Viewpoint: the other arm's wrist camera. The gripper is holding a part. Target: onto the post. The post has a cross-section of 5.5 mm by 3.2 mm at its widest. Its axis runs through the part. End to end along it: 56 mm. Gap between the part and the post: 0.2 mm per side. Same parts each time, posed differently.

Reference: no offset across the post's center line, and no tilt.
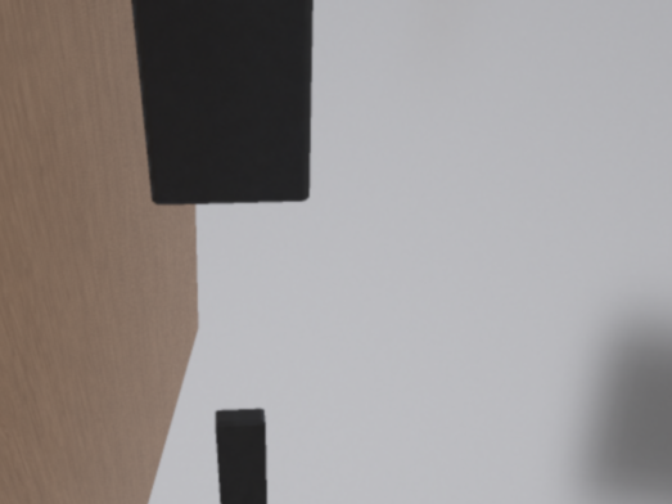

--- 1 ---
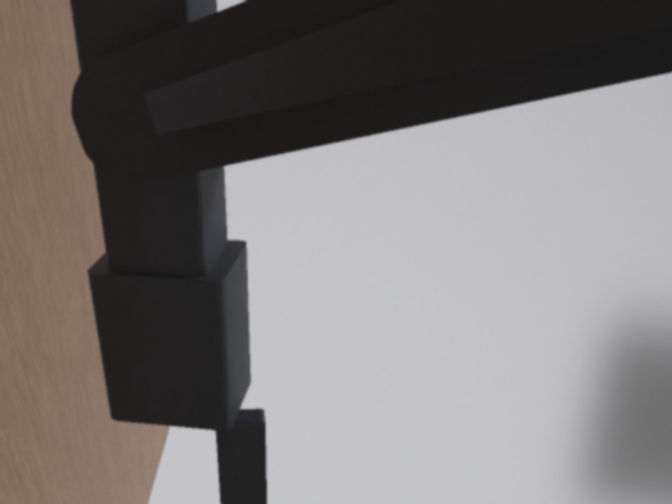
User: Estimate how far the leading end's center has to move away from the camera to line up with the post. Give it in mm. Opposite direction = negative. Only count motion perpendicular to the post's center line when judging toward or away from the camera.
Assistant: -3.4
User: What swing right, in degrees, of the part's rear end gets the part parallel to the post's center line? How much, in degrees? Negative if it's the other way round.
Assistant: 0
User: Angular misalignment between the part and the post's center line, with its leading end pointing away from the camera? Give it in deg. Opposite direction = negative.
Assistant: 0

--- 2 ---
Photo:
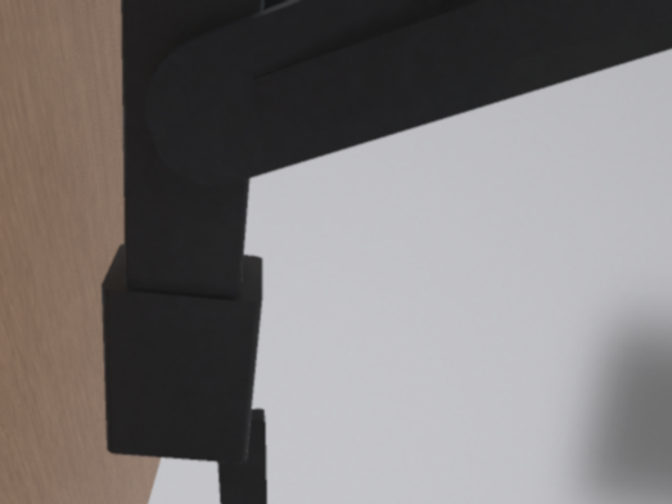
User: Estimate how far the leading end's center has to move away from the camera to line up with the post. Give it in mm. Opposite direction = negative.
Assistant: 5.2
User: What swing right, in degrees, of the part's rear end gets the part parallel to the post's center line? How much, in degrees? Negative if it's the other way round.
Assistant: -6

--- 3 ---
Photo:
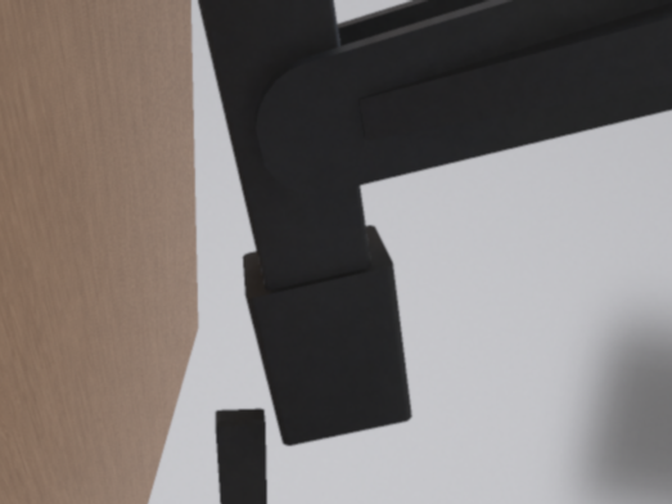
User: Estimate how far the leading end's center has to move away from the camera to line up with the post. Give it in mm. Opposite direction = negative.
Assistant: 0.7
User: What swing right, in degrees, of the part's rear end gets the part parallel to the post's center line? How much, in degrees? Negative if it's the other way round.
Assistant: 11
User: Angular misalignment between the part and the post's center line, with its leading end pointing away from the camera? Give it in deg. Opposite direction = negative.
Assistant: 1
